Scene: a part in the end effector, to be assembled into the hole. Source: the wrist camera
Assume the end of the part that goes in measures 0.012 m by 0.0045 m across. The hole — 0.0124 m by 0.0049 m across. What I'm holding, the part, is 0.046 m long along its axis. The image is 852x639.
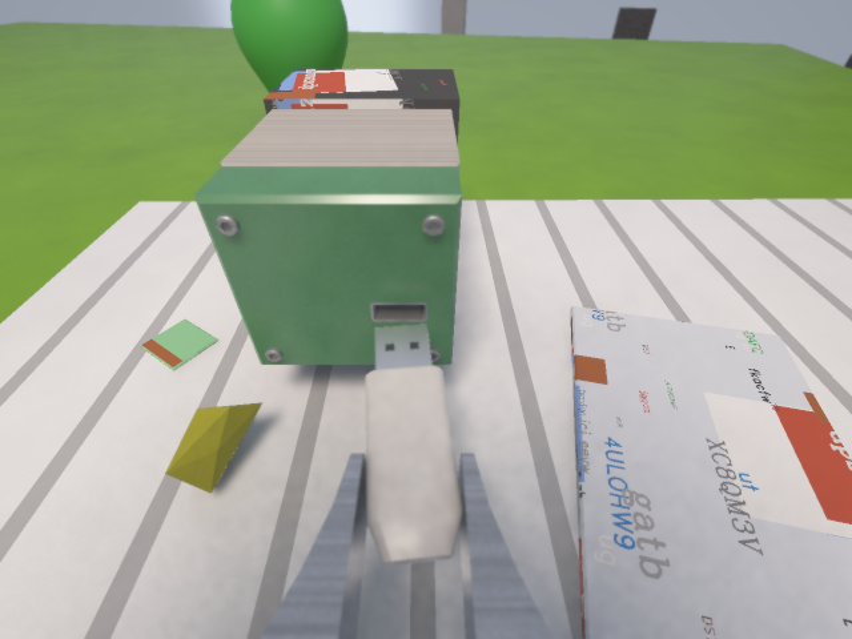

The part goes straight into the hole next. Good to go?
No. Swing the part's back end 6.7 degrees left and 11.0 degrees towards the camera, pivoting on its tip. Shift the part 1 mm left and 1 mm towards the camera. Then guide it straight in.
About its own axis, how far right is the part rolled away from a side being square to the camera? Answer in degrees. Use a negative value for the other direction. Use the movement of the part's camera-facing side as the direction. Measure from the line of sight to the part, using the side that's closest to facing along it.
0.3
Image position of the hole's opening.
[399, 312]
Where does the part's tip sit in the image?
[401, 331]
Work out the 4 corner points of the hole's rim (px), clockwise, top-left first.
[372, 304], [425, 304], [425, 319], [374, 319]
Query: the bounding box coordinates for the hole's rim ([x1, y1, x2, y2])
[372, 304, 425, 319]
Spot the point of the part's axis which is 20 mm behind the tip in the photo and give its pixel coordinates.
[407, 412]
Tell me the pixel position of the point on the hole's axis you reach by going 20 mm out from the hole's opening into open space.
[394, 377]
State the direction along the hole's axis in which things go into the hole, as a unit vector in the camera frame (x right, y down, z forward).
[0.00, -0.66, 0.75]
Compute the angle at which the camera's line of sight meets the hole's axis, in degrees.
40.8
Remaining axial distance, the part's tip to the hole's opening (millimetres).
6 mm
